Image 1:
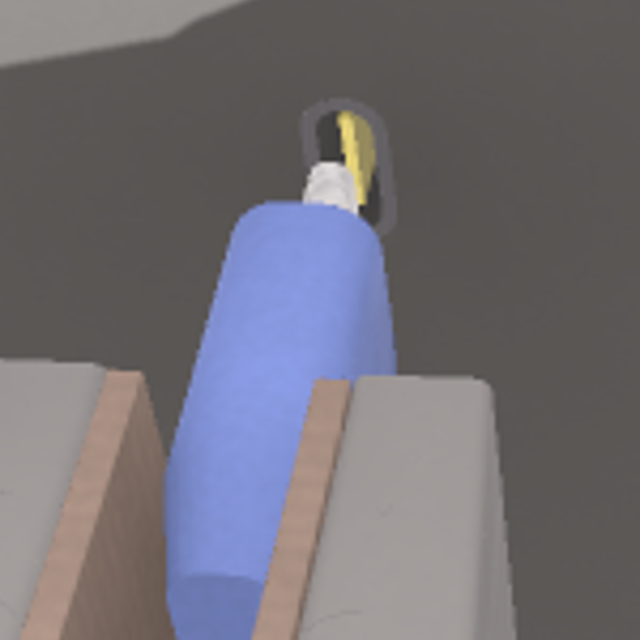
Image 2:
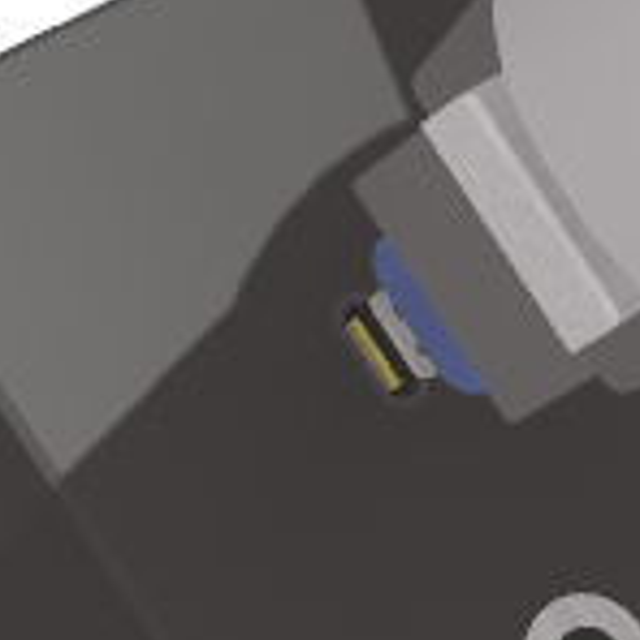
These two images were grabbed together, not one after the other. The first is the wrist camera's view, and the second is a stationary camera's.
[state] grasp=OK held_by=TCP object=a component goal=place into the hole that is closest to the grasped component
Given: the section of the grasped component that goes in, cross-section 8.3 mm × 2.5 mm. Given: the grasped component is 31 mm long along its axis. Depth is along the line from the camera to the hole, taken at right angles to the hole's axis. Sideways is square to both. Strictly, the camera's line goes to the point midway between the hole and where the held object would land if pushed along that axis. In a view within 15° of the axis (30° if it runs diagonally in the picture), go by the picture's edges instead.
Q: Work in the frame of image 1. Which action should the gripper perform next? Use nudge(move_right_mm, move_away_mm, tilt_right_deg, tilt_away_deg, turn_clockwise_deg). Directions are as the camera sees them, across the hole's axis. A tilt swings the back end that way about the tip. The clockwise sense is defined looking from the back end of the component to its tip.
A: nudge(0.0, 0.0, 0, 0, 0)
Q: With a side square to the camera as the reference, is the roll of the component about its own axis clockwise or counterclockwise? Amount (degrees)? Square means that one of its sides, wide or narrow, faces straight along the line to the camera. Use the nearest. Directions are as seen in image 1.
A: counterclockwise, 17 deg
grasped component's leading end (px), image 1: (339, 214)
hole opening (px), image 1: (349, 171)
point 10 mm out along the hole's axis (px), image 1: (320, 288)
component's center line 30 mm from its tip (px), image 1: (241, 622)
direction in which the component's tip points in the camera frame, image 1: [0.10, -0.74, 0.67]
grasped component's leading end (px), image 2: (402, 335)
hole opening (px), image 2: (380, 350)
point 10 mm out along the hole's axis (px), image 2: (438, 311)
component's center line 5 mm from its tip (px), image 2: (431, 316)
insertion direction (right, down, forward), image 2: [-0.63, 0.36, 0.69]
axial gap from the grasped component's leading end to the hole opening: 3.8 mm
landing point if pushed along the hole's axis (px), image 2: (380, 350)
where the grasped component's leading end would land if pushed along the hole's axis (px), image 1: (349, 171)
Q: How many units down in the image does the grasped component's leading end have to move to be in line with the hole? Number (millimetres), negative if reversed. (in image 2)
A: 0.0
